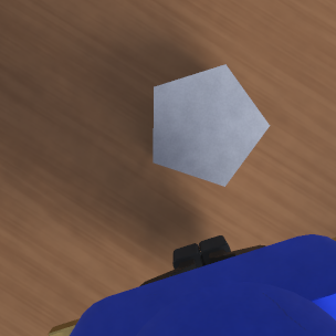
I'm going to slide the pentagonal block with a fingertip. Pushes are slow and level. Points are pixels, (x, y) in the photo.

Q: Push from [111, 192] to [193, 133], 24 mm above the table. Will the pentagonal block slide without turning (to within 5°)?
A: Yes.
